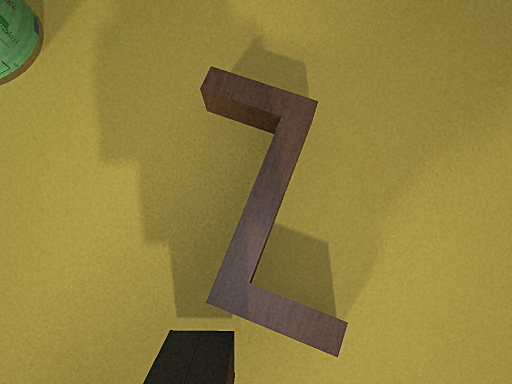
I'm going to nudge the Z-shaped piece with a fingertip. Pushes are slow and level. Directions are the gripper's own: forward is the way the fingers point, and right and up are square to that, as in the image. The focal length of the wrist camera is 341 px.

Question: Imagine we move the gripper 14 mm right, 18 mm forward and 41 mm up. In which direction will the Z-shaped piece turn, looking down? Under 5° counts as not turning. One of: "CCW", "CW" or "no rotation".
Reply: no rotation

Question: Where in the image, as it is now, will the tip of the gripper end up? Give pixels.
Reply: (237, 250)
